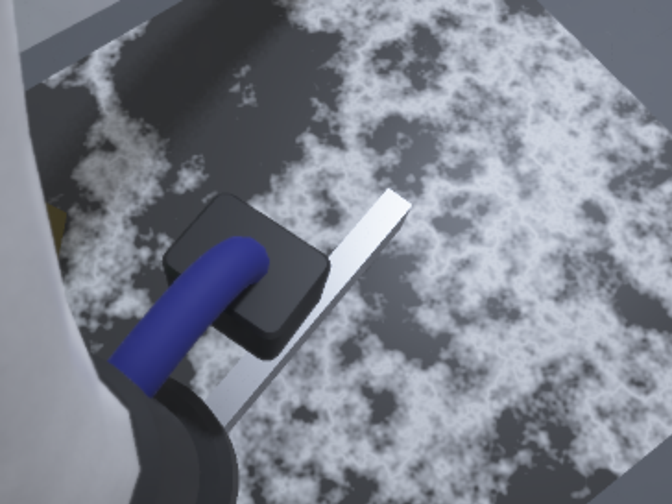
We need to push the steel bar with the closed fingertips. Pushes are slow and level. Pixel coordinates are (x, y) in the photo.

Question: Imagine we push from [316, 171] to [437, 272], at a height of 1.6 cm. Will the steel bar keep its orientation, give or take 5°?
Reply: No
